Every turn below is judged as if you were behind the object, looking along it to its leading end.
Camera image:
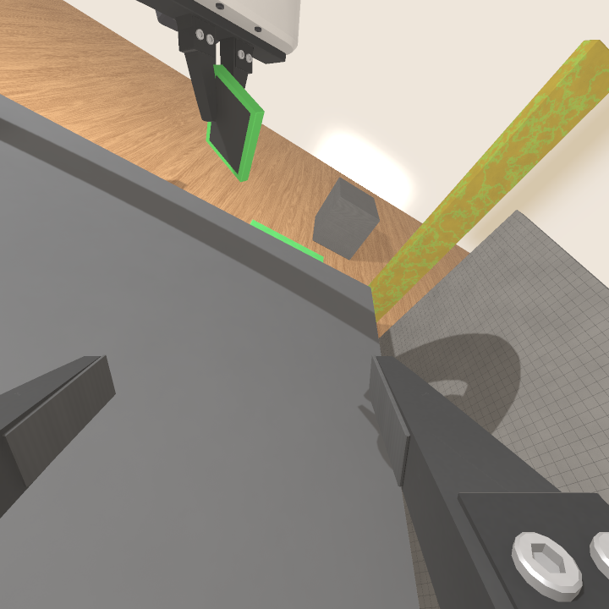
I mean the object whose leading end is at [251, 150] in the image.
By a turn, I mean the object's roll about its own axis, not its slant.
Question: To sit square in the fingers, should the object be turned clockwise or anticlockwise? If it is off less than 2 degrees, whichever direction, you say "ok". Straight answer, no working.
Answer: anticlockwise
